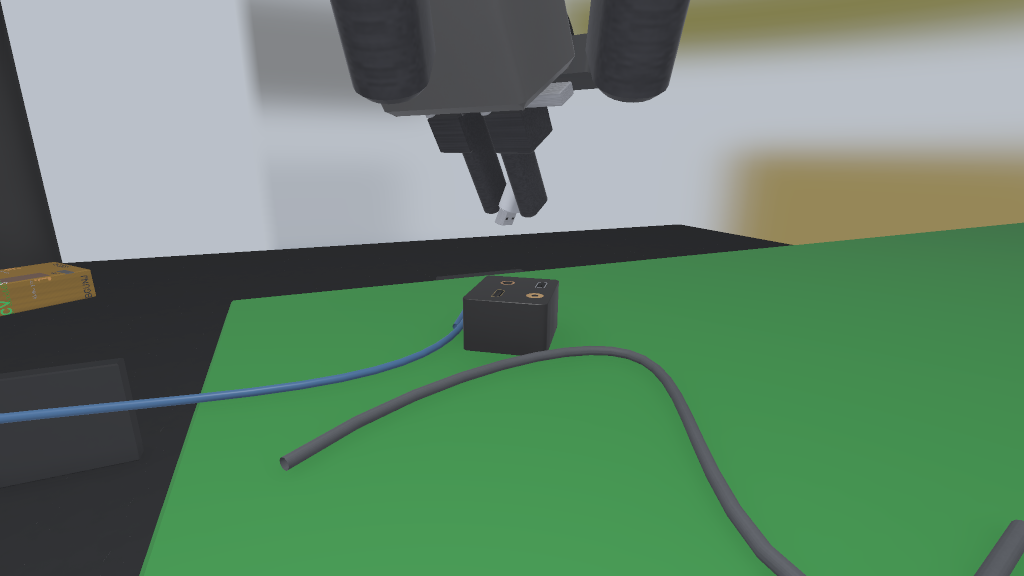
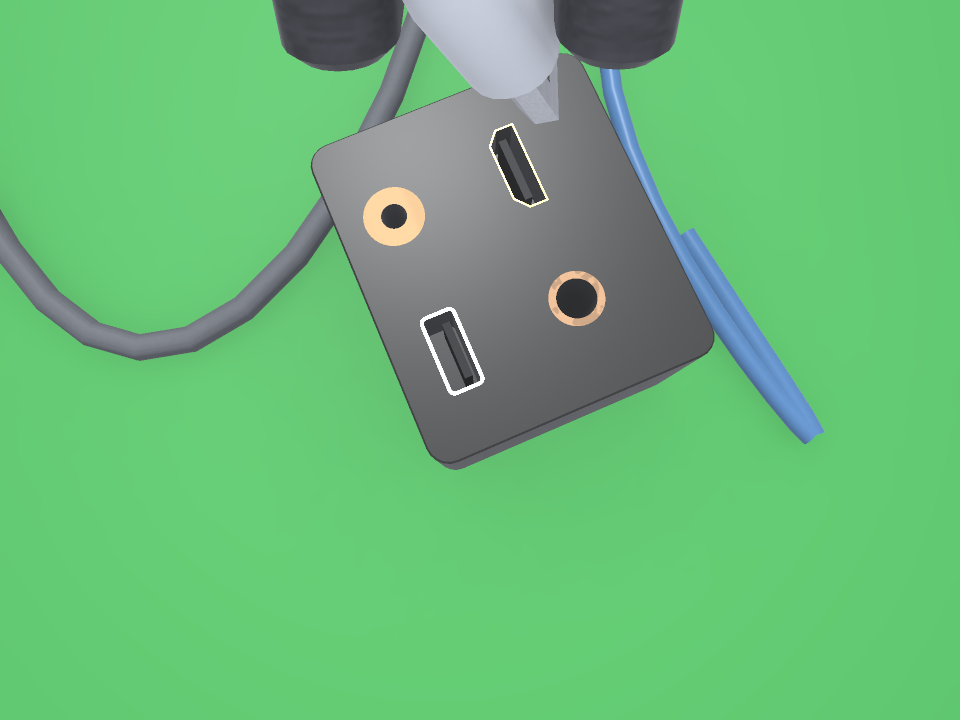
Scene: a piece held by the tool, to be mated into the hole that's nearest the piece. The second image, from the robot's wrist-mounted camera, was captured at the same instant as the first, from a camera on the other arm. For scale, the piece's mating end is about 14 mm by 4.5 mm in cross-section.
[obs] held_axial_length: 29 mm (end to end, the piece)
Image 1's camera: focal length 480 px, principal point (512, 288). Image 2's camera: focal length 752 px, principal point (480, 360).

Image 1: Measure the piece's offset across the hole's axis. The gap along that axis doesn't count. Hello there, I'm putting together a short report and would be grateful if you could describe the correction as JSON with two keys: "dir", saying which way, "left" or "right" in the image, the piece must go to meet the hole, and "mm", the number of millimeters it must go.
{"dir": "left", "mm": 3.2}
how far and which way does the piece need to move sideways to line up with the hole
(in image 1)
3.2 mm left
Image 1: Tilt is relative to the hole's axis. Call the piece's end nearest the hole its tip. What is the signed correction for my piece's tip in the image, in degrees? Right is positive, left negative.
20°
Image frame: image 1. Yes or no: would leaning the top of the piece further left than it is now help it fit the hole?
yes
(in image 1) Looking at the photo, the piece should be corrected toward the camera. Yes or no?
Yes
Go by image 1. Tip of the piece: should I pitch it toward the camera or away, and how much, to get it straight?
Toward, 10°
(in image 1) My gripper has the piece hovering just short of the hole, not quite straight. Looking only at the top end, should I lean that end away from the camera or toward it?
Away from the camera.
